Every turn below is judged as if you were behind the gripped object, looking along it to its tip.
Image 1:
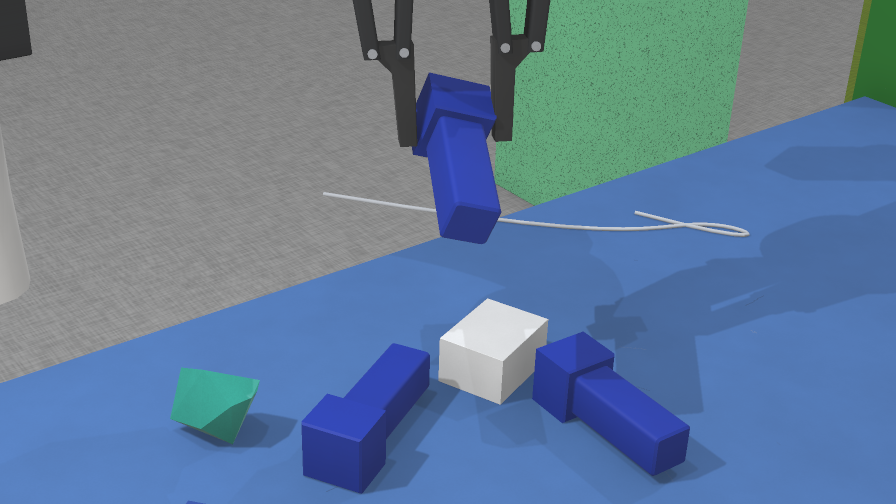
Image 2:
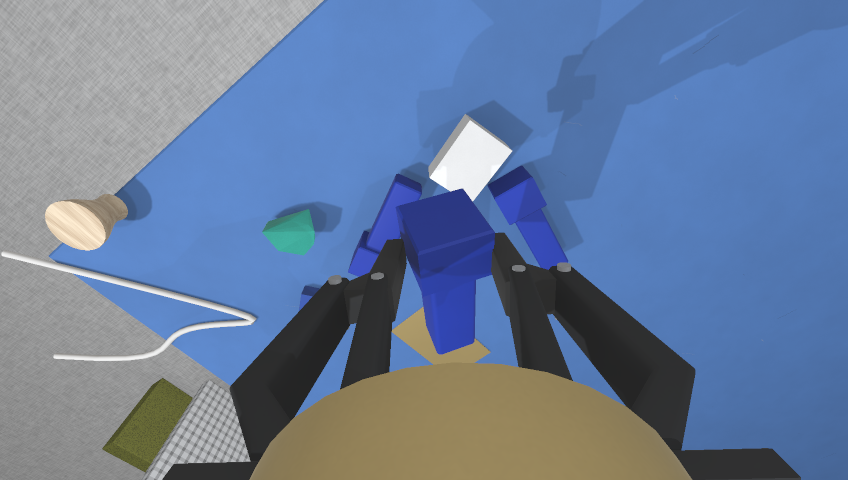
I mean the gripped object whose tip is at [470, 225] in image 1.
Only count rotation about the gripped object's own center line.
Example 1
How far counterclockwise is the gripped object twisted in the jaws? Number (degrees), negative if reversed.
19
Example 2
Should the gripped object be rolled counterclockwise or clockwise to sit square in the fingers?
Clockwise
